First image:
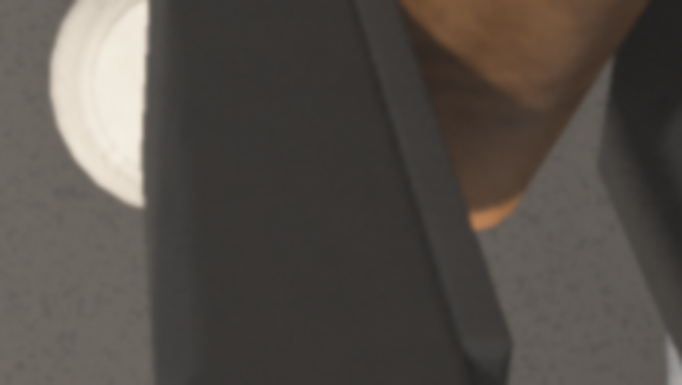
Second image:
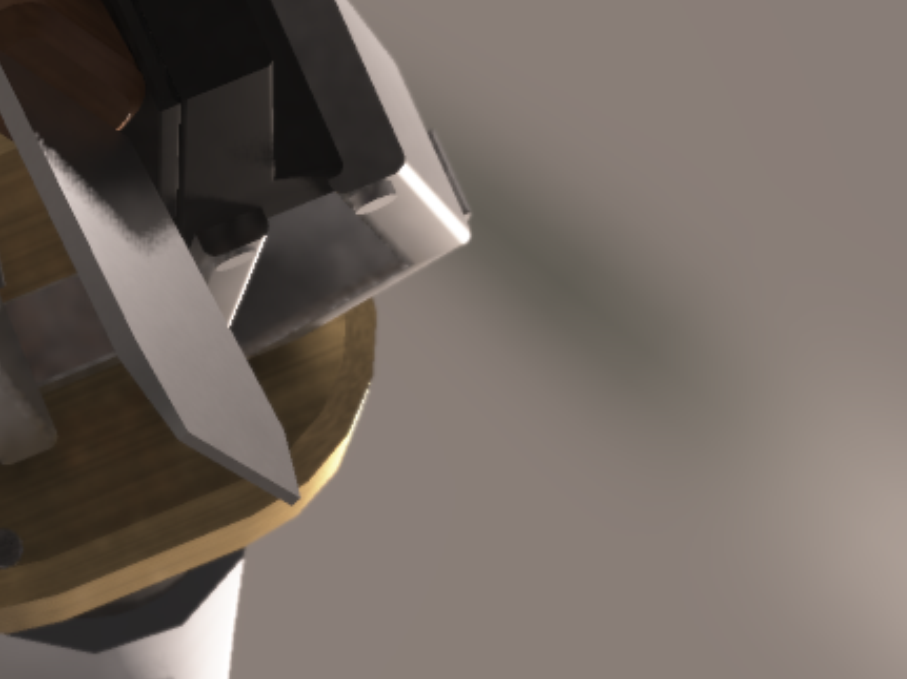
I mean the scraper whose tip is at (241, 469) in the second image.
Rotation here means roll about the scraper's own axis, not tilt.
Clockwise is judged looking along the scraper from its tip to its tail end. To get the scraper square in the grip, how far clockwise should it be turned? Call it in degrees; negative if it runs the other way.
30

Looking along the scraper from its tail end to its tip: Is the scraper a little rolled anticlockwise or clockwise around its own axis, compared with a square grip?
clockwise

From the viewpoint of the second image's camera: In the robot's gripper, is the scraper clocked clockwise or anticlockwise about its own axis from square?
anticlockwise

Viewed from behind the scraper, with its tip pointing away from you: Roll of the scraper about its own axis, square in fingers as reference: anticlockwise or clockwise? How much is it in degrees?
clockwise, 30°
